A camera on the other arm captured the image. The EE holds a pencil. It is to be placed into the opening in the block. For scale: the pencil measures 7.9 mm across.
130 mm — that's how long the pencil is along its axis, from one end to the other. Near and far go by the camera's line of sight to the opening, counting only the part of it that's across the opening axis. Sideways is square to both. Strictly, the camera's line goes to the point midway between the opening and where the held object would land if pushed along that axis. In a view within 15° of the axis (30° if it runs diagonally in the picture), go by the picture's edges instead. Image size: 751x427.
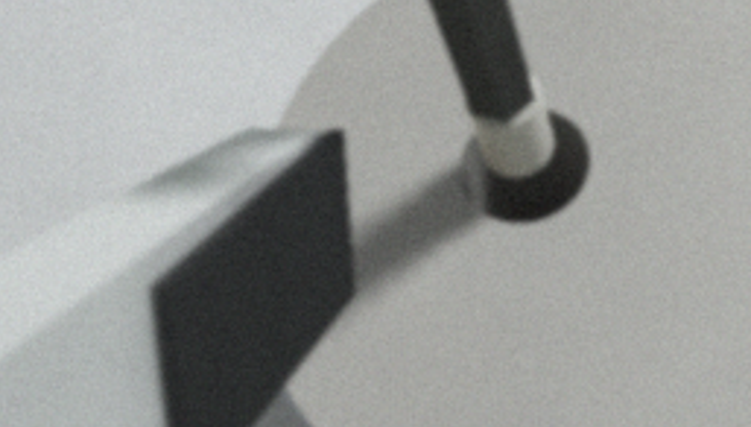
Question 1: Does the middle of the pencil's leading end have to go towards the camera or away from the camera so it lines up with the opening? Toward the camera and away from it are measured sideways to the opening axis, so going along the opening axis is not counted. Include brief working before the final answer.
Lower end at [519, 150], opening at [524, 164]
Gap along the axis ≈ 1.5 mm
Pushed straight in, it lands at [522, 156]
Its miss has a component of 8.5 px away from the camera
Scale that way ≈ 7.63 px/mm
Offset = 8.5 / 7.63 = 1.1 mm
Answer: towards
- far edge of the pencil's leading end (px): [512, 128]
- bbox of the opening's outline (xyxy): [459, 107, 590, 223]
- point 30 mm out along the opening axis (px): [476, 18]
